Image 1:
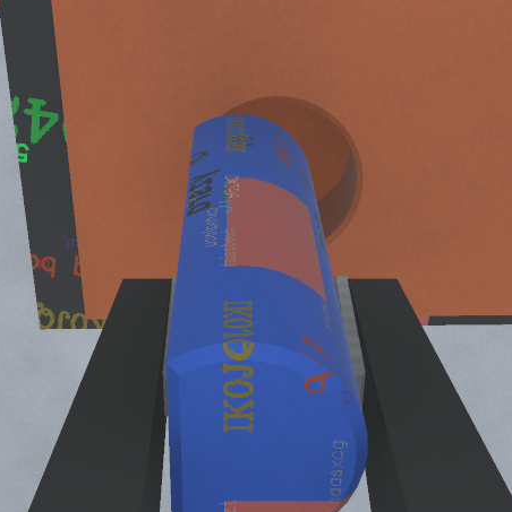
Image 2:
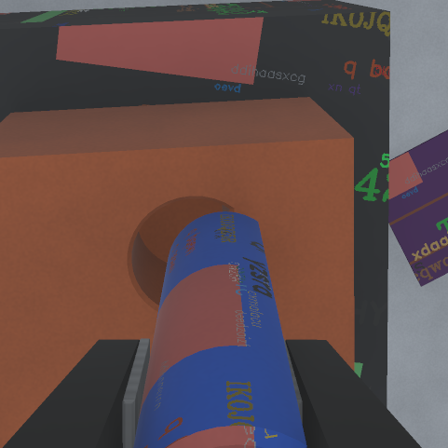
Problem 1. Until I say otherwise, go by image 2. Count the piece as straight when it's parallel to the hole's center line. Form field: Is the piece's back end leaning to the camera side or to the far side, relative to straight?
The back end leans 4.4° to the camera side.

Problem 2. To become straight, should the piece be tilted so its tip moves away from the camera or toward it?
It should be tilted so its tip moves toward the camera.

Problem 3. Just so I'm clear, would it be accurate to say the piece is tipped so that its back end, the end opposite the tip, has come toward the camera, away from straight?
Yes

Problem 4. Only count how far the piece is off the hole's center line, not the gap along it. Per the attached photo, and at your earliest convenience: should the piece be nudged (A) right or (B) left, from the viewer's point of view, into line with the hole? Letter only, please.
B

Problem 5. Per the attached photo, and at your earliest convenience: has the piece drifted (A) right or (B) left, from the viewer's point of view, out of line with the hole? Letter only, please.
A

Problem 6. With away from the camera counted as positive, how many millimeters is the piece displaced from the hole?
1.1 mm

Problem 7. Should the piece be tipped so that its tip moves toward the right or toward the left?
Its tip should move toward the left.

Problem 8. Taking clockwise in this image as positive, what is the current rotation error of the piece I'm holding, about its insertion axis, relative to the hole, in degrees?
+2.5°

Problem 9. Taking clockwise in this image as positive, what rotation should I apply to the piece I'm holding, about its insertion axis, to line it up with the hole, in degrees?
-2.5°
